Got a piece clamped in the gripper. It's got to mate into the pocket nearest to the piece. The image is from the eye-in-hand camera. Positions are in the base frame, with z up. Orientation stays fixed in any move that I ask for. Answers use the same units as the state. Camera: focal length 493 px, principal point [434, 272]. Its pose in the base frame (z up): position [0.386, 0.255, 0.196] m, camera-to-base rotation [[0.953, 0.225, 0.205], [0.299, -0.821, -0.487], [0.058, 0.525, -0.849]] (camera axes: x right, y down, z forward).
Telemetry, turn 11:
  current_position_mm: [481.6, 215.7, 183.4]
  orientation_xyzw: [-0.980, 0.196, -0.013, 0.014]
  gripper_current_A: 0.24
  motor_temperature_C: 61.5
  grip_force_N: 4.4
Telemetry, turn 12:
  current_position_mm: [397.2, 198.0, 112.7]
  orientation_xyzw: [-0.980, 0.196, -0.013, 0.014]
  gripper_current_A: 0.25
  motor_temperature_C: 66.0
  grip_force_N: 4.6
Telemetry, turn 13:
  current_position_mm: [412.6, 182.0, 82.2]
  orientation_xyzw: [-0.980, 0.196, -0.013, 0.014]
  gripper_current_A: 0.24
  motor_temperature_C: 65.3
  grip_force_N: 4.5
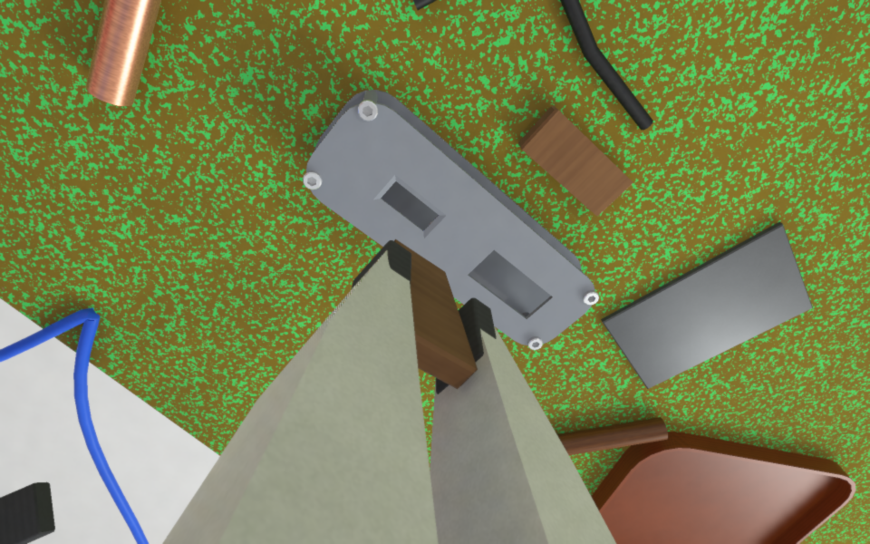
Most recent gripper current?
0.24 A
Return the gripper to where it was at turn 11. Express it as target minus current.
[69.0, 33.7, 101.2]
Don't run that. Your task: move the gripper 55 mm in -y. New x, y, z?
[412.6, 127.0, 82.2]
